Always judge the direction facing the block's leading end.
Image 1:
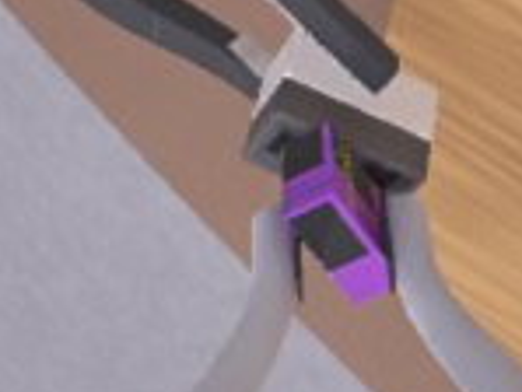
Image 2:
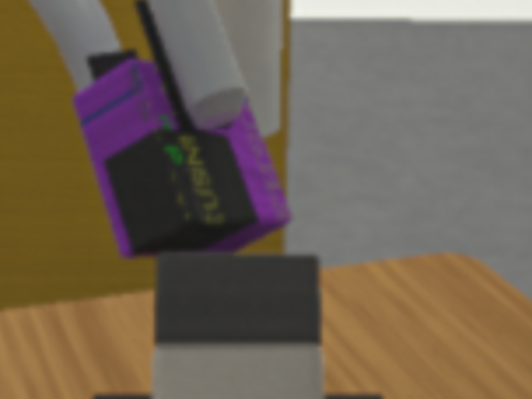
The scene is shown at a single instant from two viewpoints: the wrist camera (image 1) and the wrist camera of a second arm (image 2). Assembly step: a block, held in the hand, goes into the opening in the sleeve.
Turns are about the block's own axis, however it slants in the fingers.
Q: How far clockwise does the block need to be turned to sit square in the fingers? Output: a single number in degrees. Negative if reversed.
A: -26
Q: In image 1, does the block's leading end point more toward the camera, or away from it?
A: away
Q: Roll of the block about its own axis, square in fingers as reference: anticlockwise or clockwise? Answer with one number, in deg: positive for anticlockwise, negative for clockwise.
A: -26
